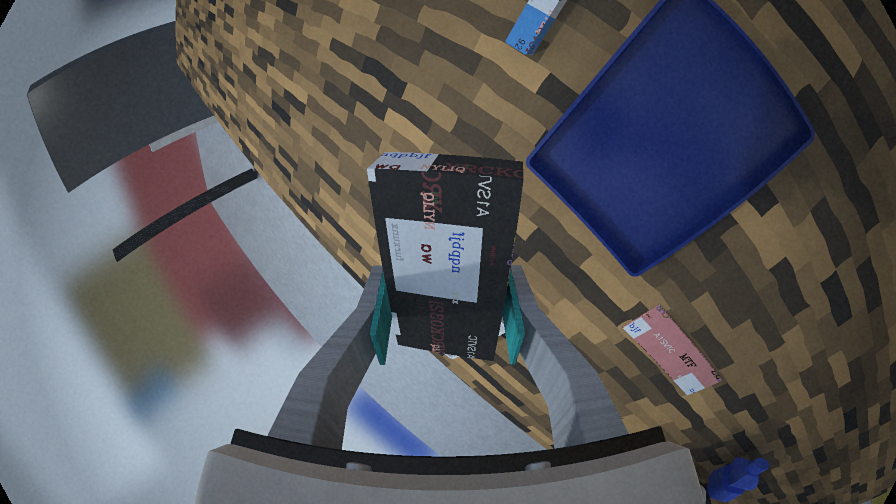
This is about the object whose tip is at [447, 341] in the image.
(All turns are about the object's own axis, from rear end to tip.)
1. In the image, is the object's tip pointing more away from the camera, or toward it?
away
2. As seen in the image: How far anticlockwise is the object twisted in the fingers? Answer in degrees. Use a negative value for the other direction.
-12
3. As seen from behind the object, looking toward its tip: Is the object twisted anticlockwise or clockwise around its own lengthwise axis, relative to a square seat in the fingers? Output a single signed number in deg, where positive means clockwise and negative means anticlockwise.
12
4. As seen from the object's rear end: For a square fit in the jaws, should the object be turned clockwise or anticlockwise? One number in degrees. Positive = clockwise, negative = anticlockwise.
-12
